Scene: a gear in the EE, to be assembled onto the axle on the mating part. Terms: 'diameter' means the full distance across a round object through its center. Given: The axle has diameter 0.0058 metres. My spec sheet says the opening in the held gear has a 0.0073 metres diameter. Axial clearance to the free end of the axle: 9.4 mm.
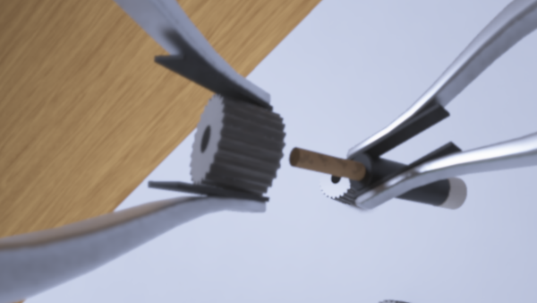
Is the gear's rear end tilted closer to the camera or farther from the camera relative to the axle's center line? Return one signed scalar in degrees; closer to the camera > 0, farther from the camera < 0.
-6
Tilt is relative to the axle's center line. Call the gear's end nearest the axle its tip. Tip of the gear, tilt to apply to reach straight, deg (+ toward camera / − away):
-6°
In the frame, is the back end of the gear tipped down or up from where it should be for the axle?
up
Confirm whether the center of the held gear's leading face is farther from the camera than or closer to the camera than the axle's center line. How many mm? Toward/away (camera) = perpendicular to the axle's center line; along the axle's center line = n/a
closer, 2 mm
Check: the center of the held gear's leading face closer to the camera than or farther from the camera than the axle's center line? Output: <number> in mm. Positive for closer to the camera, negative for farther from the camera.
2
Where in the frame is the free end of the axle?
[294, 156]
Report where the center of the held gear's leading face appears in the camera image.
[265, 155]
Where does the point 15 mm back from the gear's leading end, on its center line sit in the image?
[208, 139]
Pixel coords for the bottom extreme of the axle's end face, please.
[292, 166]
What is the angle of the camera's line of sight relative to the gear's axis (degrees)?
69 degrees
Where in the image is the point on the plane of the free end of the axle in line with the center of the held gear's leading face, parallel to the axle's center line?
[296, 162]
